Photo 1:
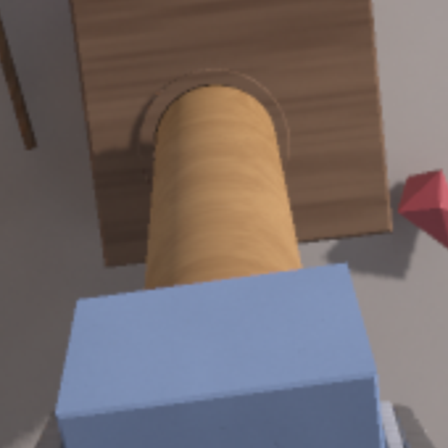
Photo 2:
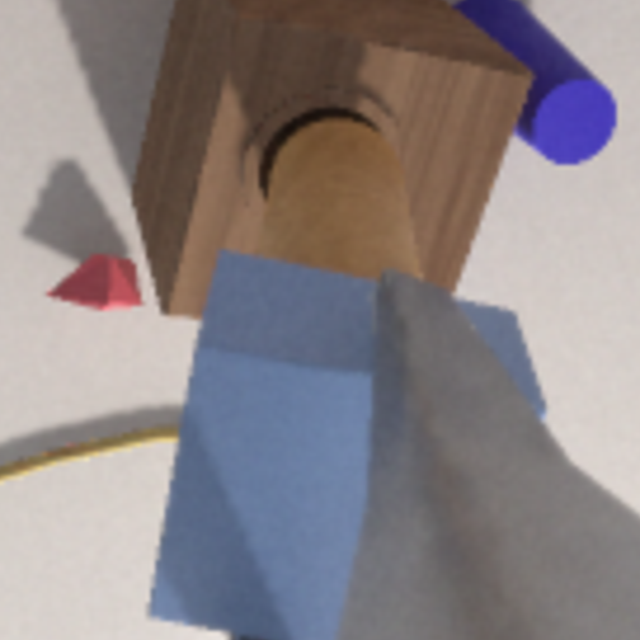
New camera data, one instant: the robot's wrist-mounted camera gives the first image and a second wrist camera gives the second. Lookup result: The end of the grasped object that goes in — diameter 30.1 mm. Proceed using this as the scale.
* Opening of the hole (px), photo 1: (214, 145)
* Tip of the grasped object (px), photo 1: (216, 142)
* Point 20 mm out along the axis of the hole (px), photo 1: (218, 152)
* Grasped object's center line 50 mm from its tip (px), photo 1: (221, 233)
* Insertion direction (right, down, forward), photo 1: [-0.05, -0.15, 0.99]
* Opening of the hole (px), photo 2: (325, 169)
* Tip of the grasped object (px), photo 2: (337, 183)
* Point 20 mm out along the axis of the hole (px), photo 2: (348, 207)
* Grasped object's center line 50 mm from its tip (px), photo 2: (336, 264)
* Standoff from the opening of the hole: 6 mm
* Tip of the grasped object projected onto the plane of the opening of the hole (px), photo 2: (329, 171)
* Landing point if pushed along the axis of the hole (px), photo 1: (214, 140)

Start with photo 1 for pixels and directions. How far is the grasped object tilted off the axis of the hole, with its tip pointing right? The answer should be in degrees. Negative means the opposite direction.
1.6

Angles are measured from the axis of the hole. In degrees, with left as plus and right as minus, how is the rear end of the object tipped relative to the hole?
+1.6°

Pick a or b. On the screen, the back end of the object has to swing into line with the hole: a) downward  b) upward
b

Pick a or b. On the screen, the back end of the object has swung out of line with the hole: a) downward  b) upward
a

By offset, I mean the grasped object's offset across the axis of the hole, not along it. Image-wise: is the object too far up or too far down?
Too far up

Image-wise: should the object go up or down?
Down

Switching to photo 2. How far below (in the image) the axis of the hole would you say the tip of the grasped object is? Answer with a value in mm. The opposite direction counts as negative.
1

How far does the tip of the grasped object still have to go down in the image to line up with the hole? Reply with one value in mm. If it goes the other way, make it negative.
-1
